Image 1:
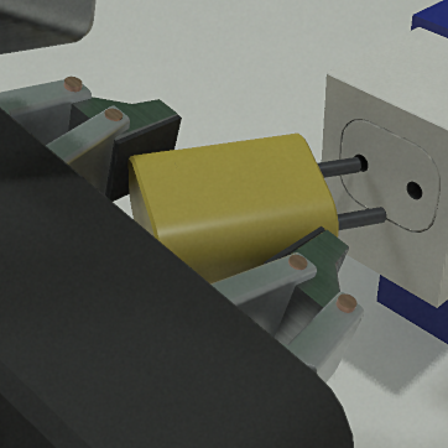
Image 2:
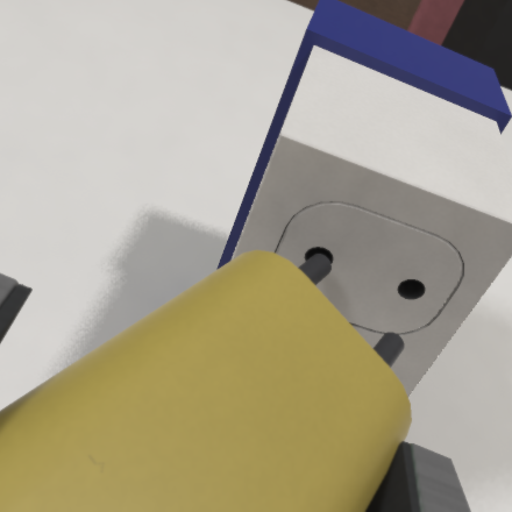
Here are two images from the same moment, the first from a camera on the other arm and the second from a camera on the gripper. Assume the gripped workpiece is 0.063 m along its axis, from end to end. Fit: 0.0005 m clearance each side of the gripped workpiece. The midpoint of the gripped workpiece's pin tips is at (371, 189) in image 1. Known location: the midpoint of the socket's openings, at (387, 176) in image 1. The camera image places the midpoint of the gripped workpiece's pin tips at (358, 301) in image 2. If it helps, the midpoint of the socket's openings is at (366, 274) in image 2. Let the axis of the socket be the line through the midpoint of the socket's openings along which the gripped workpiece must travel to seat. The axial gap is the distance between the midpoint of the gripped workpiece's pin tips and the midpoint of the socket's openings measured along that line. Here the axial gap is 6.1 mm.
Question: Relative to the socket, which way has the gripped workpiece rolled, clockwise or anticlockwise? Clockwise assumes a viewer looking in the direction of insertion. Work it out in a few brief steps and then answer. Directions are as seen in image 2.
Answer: Across its tip, its midline runs from (315, 254) to (402, 349)
Matched to the socket, that would run from (308, 264) to (410, 341)
So it's rolled about 13° clockwise
=> Clockwise

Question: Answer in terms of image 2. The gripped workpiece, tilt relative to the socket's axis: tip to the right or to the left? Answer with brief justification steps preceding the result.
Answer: Tip at (358, 301)
30 mm back along its center line: (253, 412)
If it were straight, that would be at (344, 464)
The difference has a component of 94.9 px to the left
At about 7.43 px/mm, that's 94.9 / 7.43 = 12.8 mm
Its tail end leans asin(12.8 / 30) = 25° that way, so its tip points to the right
=> Right

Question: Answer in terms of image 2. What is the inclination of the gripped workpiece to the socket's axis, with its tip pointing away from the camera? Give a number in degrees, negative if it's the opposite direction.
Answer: +11

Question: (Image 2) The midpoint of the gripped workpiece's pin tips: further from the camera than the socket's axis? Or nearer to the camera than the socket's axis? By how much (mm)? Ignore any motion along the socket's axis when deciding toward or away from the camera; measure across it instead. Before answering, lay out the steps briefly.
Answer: Image 2: tip at (358, 301), socket at (366, 274)
Image 1: tip at (371, 189), socket at (387, 176)
Let g be the gap along the axis, d the offset away from image 2's camera, and s the offset to the right in image 2
s ≈ -1.1 mm
In image 2 it looks 5.0 mm out along the axis: 0.68 g + 0.73 d + 0.01 s = 5.0
In image 1 it looks 0.6 mm across the axis (down is positive): 0.87 d + 0.5 s = 0.6
Solving: g = 6.0 mm, d = 1.3 mm
=> 1.3 mm further

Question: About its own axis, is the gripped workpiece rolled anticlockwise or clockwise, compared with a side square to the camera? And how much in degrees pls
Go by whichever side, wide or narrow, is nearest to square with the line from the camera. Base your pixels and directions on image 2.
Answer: 3° clockwise
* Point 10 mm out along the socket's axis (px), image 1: (364, 191)
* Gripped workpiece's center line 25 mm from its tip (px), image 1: (285, 202)
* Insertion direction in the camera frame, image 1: [0.67, -0.48, 0.56]
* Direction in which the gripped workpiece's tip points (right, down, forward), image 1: [0.94, -0.19, 0.30]
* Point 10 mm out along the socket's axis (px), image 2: (363, 313)
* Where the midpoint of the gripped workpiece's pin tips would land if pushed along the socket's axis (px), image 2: (360, 278)
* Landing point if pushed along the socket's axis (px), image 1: (384, 180)
